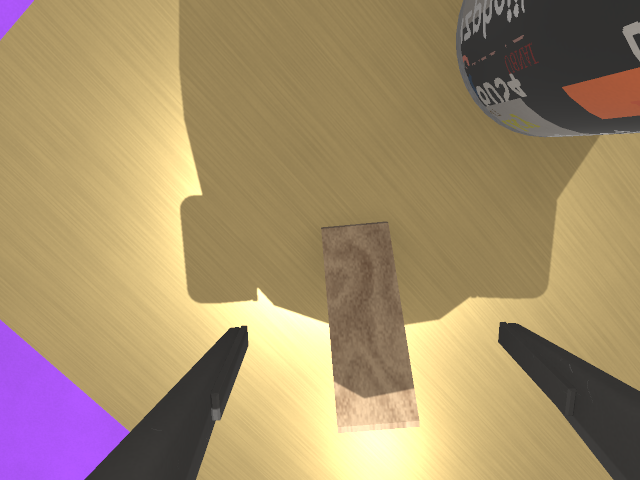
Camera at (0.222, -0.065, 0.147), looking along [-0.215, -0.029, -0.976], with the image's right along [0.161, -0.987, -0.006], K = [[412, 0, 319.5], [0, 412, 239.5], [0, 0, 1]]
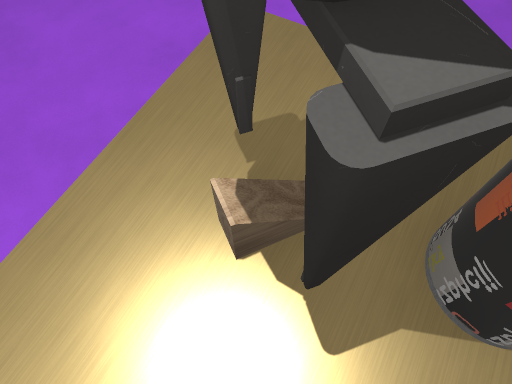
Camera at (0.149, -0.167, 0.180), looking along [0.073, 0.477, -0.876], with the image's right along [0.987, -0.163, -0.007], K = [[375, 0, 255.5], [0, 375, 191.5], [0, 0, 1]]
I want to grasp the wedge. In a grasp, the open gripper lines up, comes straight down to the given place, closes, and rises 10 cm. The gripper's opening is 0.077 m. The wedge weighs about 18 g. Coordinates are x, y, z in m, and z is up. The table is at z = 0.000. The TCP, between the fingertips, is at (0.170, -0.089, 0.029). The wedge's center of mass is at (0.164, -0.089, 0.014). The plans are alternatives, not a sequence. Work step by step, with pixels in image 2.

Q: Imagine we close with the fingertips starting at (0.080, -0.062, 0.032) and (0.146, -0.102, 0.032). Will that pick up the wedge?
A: Open fingertips: (72, 171) and (224, 227)
Their height above the table: 0.032 m
Way in: a finger hits the wedge at (229, 213).
Answer: No

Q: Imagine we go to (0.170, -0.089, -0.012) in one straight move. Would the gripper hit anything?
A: Path of the gripper's tip: (274, 196) to (271, 232)
Height above the table: 0.029 m to -0.012 m
After 0.029 m, a finger hits the table at (306, 291).
Answer: Yes

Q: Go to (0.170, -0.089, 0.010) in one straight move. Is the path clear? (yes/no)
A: Path of the gripper's tip: (274, 196) to (272, 215)
Height above the table: 0.029 m to 0.010 m
Nothing is in the way.
Answer: yes

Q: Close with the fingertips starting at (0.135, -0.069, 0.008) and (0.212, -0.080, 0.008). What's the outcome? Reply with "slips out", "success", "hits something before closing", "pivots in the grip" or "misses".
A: Open fingertips: (201, 191) and (348, 189)
Their height above the table: 0.008 m
Way in: clear.
The fingers overlap it by 0.017 m from their tips.
They meet a corner or a slope.
That's too steep for friction to hold.
Answer: slips out

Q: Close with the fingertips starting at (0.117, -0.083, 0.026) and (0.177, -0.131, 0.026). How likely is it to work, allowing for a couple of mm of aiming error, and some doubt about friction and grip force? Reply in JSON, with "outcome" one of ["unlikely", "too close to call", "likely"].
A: Open fingertips: (158, 204) and (309, 286)
Their height above the table: 0.026 m
Way in: clear.
The fingers overlap it by 0.015 m from their tips.
They only catch its edge, so the first finger pushes it aside.
Answer: {"outcome": "unlikely"}
